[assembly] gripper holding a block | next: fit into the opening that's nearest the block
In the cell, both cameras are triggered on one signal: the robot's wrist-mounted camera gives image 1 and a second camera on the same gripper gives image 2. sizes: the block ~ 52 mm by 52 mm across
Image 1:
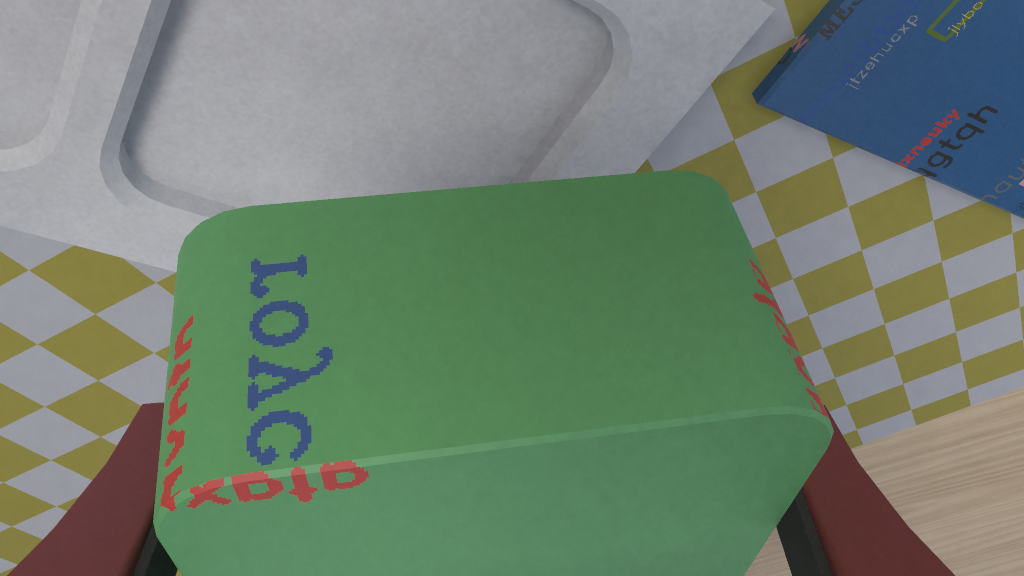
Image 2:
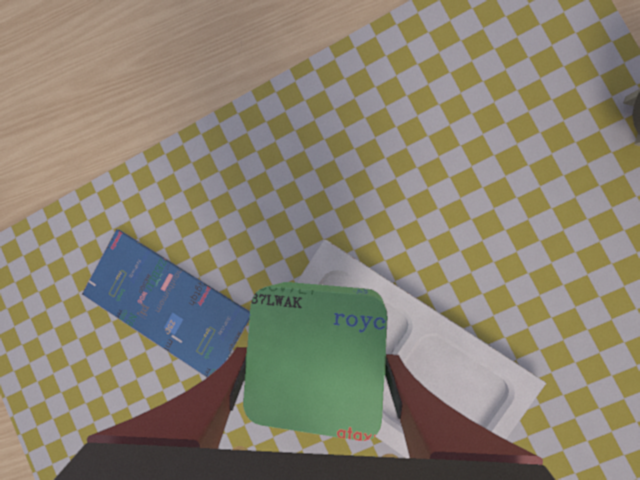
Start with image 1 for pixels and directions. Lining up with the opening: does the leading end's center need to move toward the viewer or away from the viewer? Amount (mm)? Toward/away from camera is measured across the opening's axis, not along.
toward, 5.4 mm

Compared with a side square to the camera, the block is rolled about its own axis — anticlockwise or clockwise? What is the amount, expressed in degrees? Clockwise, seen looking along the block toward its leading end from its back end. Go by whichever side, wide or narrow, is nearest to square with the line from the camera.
clockwise, 5°

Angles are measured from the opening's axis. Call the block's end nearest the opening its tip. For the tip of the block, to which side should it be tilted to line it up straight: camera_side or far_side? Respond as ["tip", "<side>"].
["tip", "far_side"]

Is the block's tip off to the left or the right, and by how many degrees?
The left, 2°

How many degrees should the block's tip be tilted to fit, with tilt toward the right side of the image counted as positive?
2°

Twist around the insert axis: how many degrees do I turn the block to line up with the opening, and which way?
29°, clockwise

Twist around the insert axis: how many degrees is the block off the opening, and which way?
29°, counterclockwise

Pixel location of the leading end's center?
(465, 353)

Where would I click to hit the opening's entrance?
(364, 121)

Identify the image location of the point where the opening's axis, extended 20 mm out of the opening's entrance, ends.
(368, 226)

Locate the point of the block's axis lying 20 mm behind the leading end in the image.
(493, 522)

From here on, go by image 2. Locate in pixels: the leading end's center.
(323, 343)

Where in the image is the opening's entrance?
(347, 334)

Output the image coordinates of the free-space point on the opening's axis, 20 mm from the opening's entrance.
(345, 345)

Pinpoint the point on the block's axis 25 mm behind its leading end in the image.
(313, 360)

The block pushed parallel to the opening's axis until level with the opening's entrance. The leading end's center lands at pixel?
(330, 323)

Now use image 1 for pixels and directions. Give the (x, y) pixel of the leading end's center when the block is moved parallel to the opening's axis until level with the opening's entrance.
(439, 148)

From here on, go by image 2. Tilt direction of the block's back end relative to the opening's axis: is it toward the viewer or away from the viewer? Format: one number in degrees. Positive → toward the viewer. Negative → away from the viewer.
3
